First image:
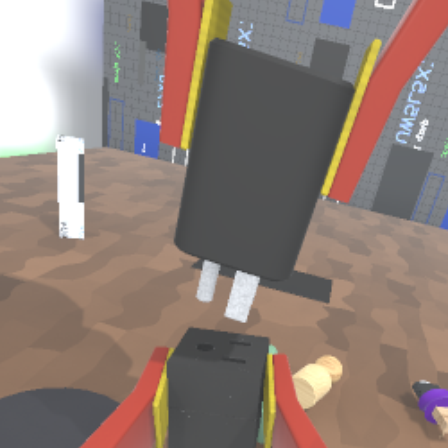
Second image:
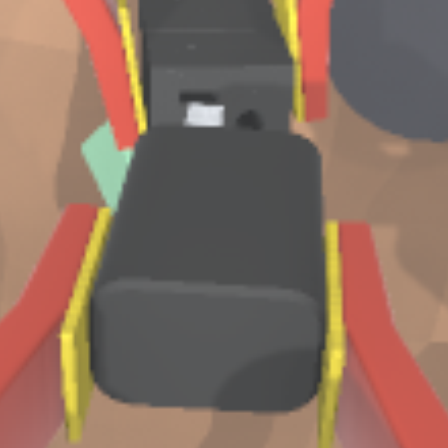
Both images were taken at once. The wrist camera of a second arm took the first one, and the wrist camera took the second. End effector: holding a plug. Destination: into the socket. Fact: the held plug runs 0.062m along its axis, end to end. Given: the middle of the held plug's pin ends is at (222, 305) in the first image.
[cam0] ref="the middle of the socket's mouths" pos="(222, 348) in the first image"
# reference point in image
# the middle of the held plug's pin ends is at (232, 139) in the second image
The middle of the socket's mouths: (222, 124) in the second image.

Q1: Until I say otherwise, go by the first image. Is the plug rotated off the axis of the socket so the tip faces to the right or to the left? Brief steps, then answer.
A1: Tip at (222, 305)
50 mm back along its center line: (270, 122)
If it were straight, that would be at (232, 113)
The difference has a component of 37.9 px to the right
At about 4.13 px/mm, that's 37.9 / 4.13 = 9.2 mm
Its rear end leans asin(9.2 / 50) = 11° that way, so its tip points to the left
So: left

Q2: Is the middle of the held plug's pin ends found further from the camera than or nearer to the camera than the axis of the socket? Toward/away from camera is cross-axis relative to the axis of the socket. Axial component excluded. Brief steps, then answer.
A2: The first image: tip at (222, 305), socket at (222, 348)
The second image: tip at (232, 139), socket at (222, 124)
Let g be the gap along the axis, d the offset away from the first image's camera, and s the offset to the right in the first image
s ≈ -0.6 mm
In the first image it looks 13.1 mm out along the axis: 0.89 g + 0.45 d = 13.1
In the second image it looks 3.2 mm out along the axis: 0.53 g + 0.85 d - 0.06 s = 3.2
Solving: g = 18.7 mm, d = -8.0 mm
So: nearer

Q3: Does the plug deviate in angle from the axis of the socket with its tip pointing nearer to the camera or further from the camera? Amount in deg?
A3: further, 5 degrees
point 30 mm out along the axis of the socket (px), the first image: (227, 261)
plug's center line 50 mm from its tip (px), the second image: (212, 300)
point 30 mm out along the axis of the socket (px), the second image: (242, 207)
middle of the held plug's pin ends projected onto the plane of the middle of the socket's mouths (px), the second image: (219, 91)
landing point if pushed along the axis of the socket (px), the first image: (219, 360)

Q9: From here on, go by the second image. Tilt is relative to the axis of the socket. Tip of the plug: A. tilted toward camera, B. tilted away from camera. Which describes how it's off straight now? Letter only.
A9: B

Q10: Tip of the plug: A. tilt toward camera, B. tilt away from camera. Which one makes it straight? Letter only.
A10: A
